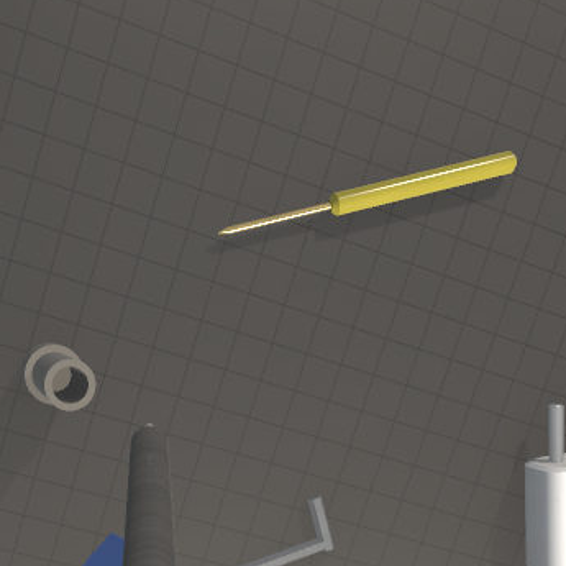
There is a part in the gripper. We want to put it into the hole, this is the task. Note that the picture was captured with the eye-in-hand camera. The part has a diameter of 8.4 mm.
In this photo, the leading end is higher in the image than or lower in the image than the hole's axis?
lower

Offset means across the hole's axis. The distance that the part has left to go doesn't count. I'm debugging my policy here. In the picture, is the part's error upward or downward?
Downward
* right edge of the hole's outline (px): x=88, y=384
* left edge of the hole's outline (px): x=51, y=385
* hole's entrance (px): x=70, y=385

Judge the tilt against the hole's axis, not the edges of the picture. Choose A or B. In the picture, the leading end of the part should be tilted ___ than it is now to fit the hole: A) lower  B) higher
A

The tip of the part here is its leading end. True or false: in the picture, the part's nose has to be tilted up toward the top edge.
False
